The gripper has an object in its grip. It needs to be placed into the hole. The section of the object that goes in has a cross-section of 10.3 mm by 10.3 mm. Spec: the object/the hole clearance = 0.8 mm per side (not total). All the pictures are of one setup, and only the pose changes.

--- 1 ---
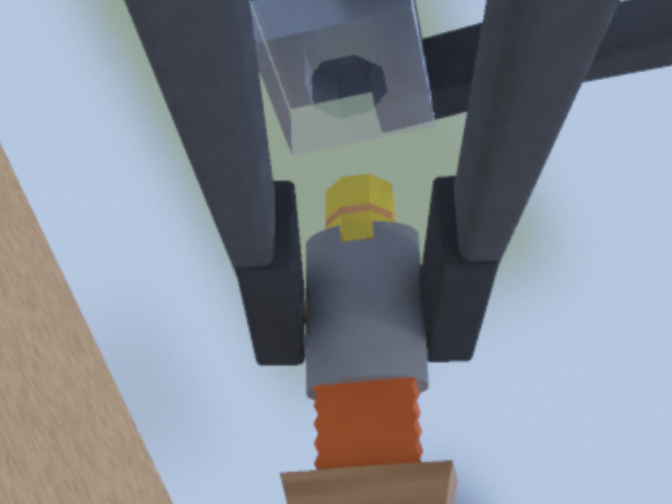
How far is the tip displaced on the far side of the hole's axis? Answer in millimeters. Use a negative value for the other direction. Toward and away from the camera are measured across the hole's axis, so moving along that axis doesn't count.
11.4
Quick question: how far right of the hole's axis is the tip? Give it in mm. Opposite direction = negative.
0.7
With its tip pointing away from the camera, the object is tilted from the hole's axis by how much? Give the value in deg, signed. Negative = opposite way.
-6
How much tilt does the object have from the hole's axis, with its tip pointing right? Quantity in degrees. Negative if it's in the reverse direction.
2
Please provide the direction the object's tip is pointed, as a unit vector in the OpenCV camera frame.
[-0.01, -0.90, 0.44]

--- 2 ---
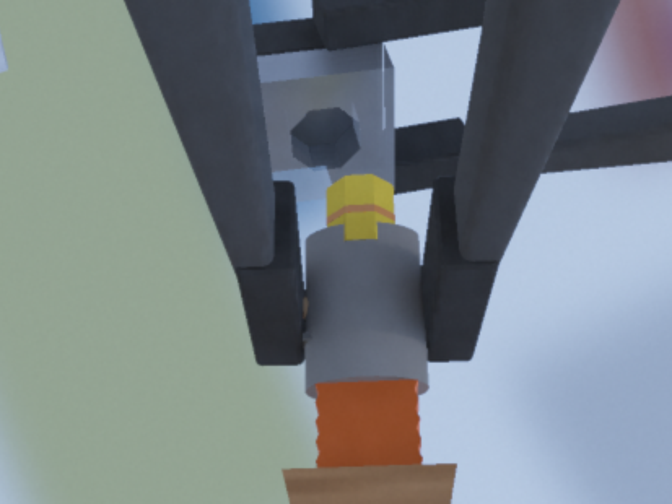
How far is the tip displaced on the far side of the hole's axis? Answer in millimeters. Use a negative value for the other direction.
-0.4
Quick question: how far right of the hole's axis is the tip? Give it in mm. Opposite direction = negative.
3.0
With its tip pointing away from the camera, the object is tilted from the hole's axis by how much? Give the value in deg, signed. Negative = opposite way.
-20
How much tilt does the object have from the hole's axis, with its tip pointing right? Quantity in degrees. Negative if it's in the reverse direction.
12
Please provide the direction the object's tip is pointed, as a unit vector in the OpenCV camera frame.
[-0.01, -0.90, 0.44]

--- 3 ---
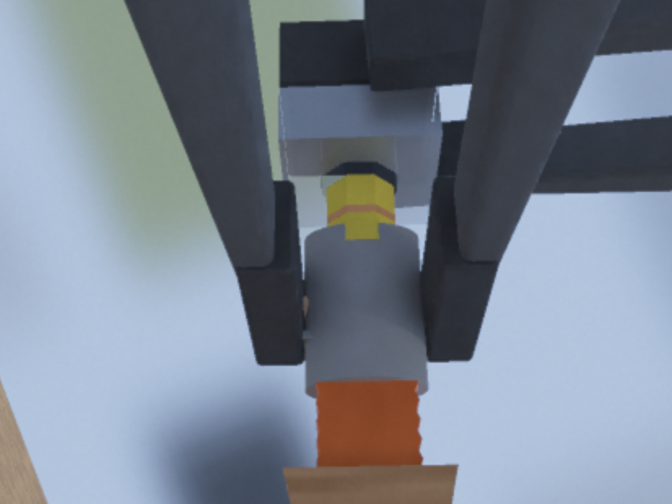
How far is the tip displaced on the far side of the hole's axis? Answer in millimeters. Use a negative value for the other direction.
0.0
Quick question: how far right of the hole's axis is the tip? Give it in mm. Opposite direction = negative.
0.0
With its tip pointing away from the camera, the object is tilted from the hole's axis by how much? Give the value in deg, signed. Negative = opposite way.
0
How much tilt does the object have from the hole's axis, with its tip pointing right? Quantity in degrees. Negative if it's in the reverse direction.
0
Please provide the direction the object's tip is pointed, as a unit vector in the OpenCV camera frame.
[-0.01, -0.90, 0.44]
